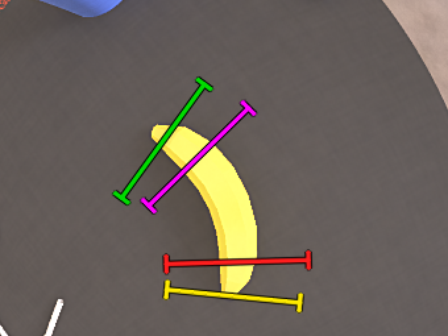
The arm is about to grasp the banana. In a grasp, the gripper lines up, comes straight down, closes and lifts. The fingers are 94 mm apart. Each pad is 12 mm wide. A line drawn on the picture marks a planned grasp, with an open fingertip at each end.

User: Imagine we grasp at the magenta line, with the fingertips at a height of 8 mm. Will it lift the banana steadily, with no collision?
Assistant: Yes.
